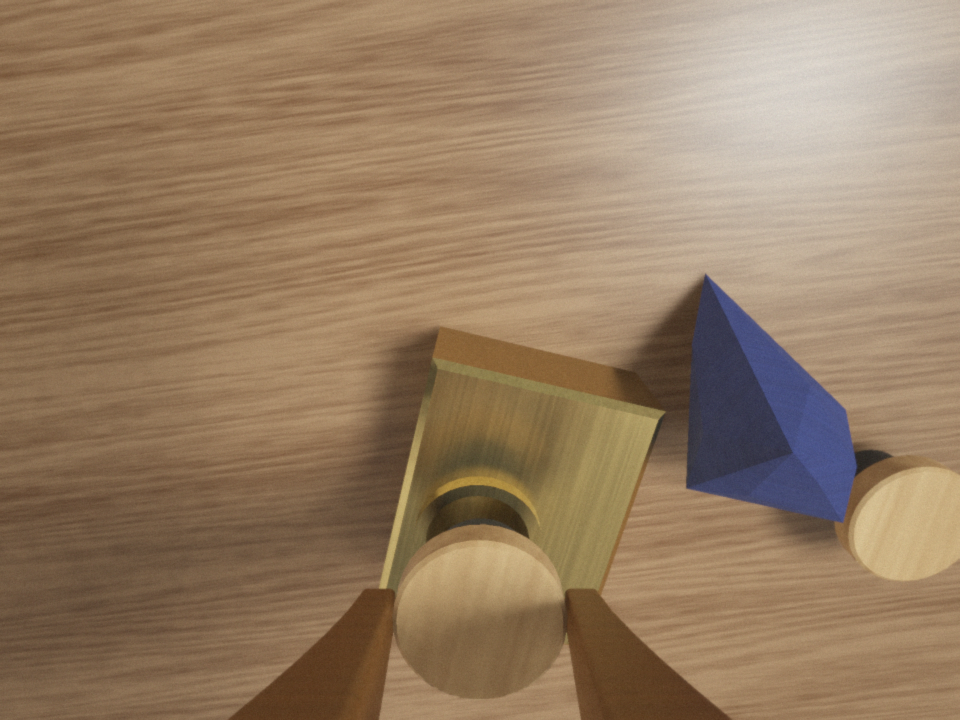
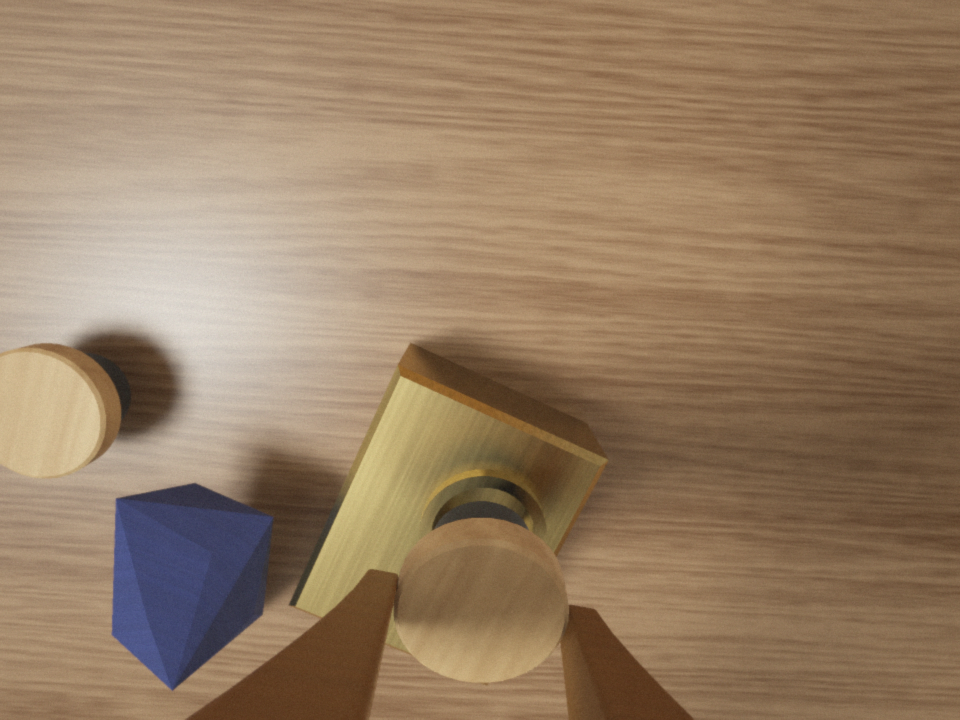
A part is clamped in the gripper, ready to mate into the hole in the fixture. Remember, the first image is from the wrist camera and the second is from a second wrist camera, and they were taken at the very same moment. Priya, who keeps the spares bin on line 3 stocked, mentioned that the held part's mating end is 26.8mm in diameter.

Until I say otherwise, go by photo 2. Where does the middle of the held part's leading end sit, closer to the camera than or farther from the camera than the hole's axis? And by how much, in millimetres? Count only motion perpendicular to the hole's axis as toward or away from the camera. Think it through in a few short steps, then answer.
Photo 2: leading end at [481, 545], hole at [483, 536]
Photo 1: leading end at [480, 565], hole at [477, 542]
Let g be the gap along the axis, d the offset away from photo 2's camera, and s the offset to the right in photo 2
s ≈ -0.4 mm
In photo 2 it looks 2.1 mm out along the axis: 0.46 g + 0.89 d = 2.1
In photo 1 it looks 5.5 mm out along the axis: 0.54 g - 0.82 d + 0.19 s = 5.5
Solving: g = 7.8 mm, d = -1.7 mm
=> closer, 1.7 mm

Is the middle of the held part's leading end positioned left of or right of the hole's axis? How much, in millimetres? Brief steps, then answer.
Leading end at [481, 545], hole at [483, 536]
Gap along the axis ≈ 7.8 mm
Pushed straight in, it lands at [481, 530]
Its miss has a component of 1.7 px left
Scale that way ≈ 3.81 px/mm
Offset = 1.7 / 3.81 = 0.4 mm
=> left, 0.4 mm

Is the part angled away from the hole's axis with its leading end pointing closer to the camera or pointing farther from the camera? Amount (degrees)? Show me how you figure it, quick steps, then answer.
If it were straight, the part would be seen about 28° from end-on
It's seen about 35° from end-on
Its tail end leans 35 - 28 = 7° farther from the camera, so its leading end points closer to the camera
=> closer, 7 degrees

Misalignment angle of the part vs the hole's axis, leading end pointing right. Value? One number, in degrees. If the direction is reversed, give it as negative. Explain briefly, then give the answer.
Leading end at [481, 545]
20 mm back along its center line: [481, 599]
If it were straight, that would be at [482, 590]
The difference has a component of 1.7 px left
At about 4.56 px/mm, that's 1.7 / 4.56 = 0.4 mm
Its tail end leans asin(0.4 / 20) = 1° that way, so its leading end points right
=> 1
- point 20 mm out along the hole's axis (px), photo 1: [477, 591]
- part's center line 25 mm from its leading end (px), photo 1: [479, 623]
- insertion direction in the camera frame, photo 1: [0.00, -0.29, 0.96]
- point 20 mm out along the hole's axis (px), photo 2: [484, 577]
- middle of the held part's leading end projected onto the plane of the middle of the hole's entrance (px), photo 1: [480, 547]

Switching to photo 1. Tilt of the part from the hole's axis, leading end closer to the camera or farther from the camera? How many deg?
farther, 7 degrees

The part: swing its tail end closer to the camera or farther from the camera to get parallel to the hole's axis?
farther
